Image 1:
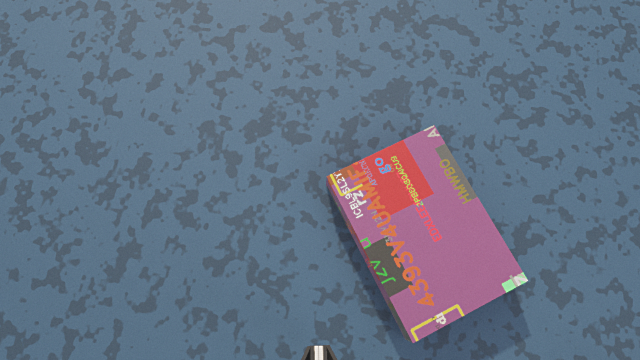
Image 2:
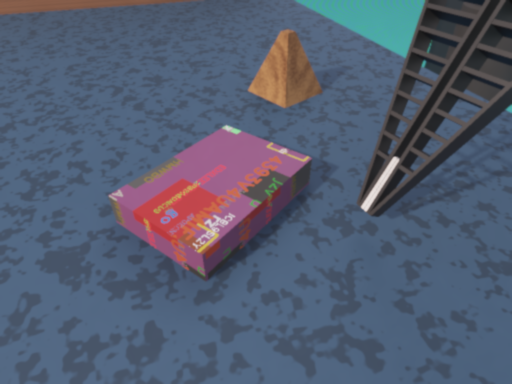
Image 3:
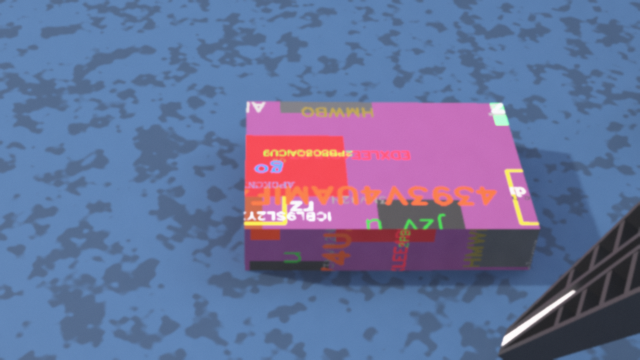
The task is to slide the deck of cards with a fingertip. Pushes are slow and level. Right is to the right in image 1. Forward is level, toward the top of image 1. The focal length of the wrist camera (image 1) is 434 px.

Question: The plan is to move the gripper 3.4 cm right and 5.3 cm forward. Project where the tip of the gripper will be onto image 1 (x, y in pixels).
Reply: [392, 230]

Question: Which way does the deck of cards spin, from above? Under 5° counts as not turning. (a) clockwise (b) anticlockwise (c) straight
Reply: a

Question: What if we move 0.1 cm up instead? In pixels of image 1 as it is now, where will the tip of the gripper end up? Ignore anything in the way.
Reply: [318, 352]
